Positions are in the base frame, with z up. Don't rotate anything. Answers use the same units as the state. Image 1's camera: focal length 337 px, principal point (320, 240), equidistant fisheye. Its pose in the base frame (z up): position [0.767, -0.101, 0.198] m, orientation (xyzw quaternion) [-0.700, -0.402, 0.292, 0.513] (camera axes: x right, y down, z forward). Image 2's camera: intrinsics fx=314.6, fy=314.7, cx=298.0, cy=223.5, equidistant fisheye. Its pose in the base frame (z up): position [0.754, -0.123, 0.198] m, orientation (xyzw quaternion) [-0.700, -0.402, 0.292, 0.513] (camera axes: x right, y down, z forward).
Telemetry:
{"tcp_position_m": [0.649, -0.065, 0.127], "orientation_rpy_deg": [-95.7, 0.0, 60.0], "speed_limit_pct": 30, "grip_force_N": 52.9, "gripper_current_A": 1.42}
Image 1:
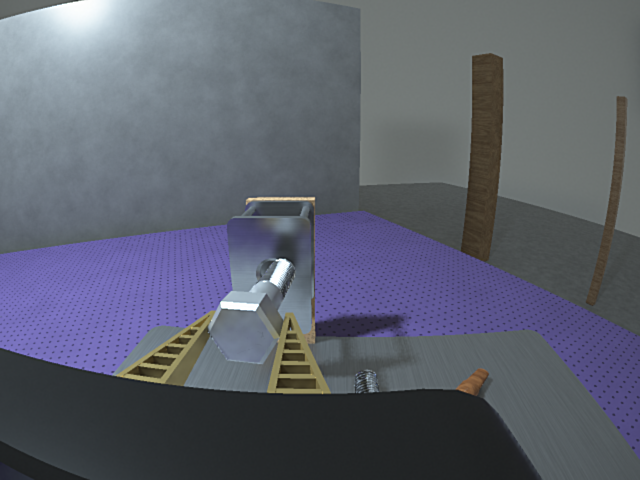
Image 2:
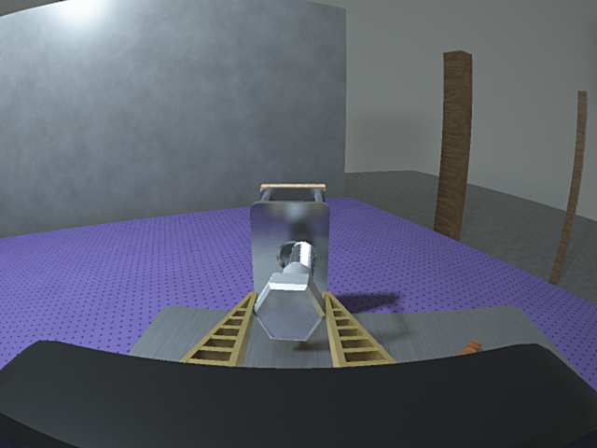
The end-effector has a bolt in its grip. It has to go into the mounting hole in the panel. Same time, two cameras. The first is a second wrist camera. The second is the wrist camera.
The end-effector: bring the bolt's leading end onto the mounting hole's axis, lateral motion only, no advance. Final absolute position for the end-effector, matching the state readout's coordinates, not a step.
[0.645, -0.071, 0.123]
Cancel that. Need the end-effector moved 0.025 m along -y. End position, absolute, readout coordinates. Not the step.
[0.649, -0.090, 0.127]
